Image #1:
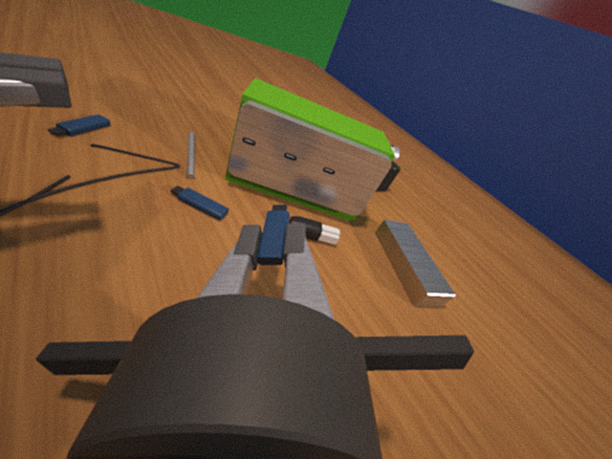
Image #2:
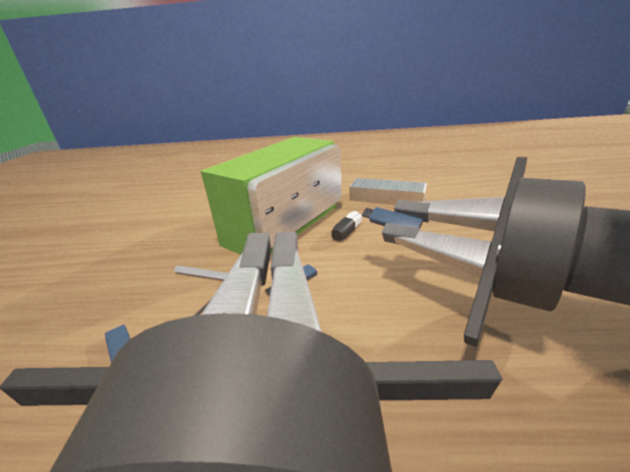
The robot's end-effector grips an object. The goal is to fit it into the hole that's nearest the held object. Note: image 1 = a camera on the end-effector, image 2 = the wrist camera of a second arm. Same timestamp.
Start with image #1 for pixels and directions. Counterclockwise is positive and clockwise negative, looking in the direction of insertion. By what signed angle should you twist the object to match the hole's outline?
-23°
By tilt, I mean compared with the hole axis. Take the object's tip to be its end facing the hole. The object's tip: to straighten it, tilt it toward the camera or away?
Away, by 3°.
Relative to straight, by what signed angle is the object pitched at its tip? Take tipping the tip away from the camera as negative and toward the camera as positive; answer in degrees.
+3°
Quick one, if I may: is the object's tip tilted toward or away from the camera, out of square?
Toward
